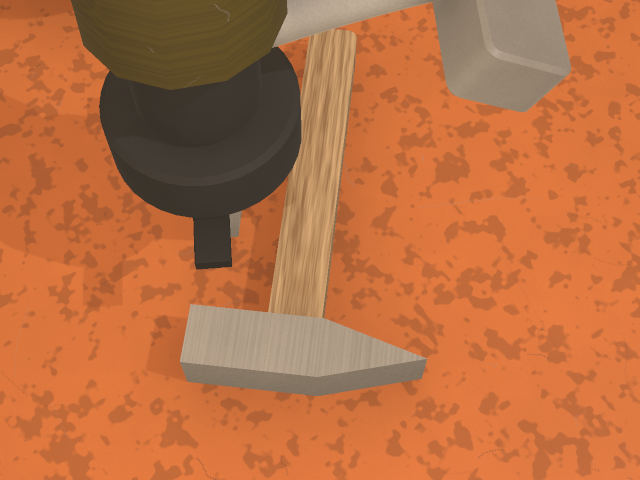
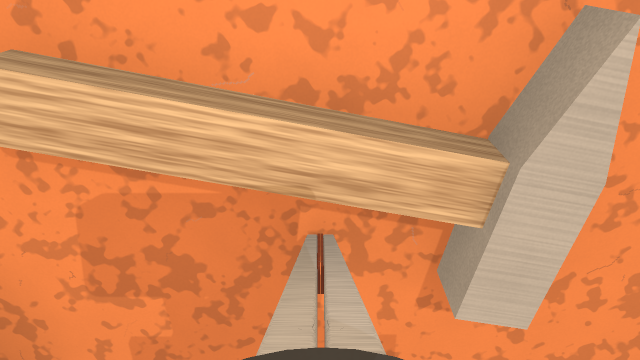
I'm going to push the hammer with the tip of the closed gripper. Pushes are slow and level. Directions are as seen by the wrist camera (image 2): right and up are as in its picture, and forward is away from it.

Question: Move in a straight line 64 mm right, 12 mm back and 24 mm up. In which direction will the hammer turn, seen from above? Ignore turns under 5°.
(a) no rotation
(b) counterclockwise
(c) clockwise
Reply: a

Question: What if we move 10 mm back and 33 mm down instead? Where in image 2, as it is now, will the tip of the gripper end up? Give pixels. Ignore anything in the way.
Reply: [320, 355]

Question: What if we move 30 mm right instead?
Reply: [409, 246]
